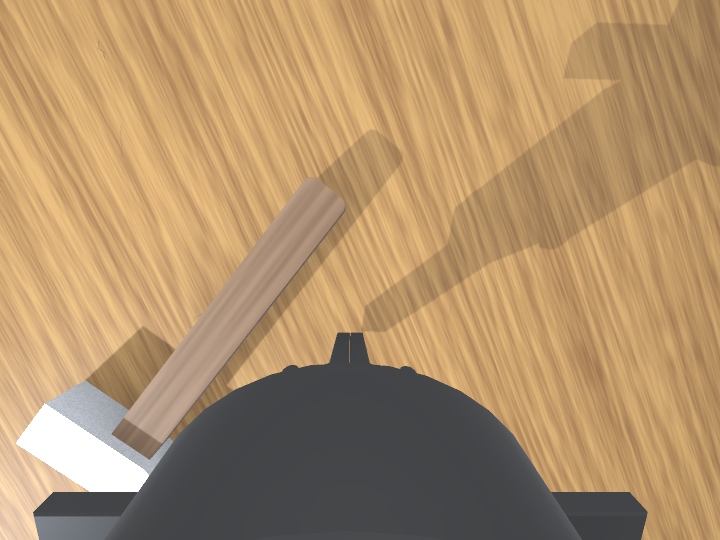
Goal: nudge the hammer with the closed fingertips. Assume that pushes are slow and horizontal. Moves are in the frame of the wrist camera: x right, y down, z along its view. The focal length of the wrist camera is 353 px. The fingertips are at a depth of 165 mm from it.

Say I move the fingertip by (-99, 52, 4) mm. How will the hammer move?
It slides along with almost no turn.

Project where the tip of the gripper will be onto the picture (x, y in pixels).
(142, 451)

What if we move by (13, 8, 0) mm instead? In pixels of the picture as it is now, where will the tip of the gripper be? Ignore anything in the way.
(378, 360)

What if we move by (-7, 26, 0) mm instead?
(333, 400)
